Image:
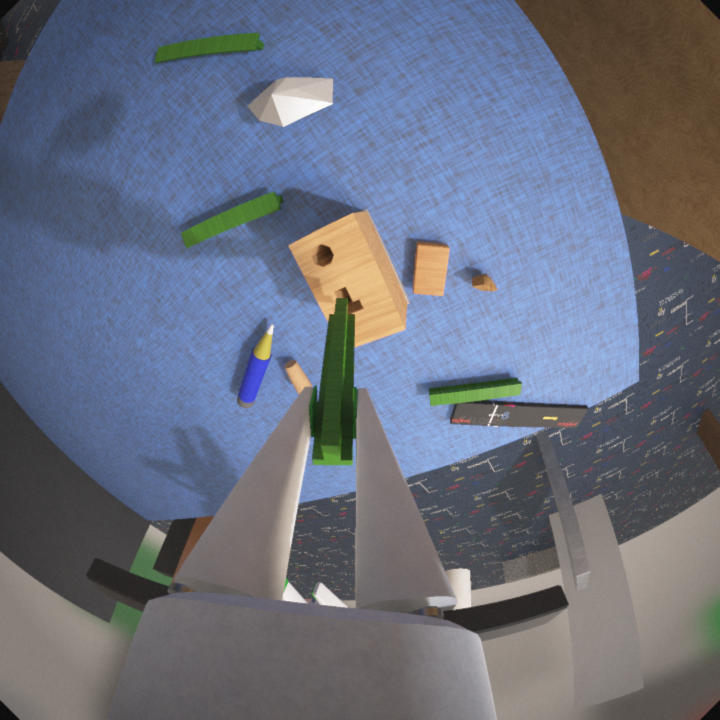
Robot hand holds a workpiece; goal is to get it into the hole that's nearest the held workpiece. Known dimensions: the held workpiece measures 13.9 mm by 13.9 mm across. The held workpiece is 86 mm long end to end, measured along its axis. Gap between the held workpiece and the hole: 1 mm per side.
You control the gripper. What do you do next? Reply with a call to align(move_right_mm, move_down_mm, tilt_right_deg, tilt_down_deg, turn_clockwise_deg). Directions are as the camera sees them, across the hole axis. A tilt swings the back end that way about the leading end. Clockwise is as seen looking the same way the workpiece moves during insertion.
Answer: align(-1.5, 0.8, -9, -14, -26)

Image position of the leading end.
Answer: [342, 308]

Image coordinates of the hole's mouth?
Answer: [345, 301]

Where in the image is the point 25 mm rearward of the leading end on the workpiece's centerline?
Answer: [339, 338]

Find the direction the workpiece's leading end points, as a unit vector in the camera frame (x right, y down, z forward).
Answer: [0.00, -0.68, 0.73]

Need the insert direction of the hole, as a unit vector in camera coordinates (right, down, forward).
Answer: [0.16, -0.48, 0.86]

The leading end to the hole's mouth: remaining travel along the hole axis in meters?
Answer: 0.0152 m

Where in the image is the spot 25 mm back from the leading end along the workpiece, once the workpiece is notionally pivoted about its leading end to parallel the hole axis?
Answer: [330, 327]

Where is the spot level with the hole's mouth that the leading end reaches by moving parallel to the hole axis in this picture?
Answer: [347, 300]
